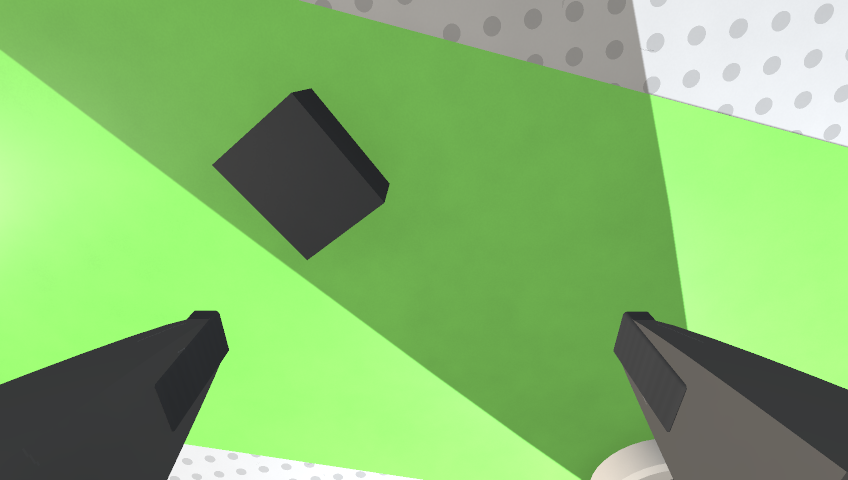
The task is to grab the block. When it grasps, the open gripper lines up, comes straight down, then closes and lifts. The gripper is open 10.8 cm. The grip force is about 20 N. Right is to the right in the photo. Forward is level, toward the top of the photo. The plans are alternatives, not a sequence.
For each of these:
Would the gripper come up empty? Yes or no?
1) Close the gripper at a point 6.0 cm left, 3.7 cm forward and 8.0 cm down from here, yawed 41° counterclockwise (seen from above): No
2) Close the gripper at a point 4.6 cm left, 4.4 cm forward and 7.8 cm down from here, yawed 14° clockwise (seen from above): Yes
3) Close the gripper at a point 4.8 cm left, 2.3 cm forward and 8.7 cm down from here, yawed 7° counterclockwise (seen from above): No
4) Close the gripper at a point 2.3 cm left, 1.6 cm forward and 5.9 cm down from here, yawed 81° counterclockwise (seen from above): Yes
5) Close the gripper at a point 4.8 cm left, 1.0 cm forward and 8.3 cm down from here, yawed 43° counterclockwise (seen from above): No
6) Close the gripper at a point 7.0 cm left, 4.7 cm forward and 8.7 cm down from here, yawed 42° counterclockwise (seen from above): No
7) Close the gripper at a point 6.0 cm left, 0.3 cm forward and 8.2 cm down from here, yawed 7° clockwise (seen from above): Yes
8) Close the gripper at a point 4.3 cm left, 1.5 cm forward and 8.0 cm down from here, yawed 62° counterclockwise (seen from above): No
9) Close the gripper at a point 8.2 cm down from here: Yes
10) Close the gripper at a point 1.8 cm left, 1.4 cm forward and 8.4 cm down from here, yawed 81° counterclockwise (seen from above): Yes
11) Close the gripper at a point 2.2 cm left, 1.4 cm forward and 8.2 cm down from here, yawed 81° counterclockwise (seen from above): Yes
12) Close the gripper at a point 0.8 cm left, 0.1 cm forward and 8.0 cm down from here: Yes
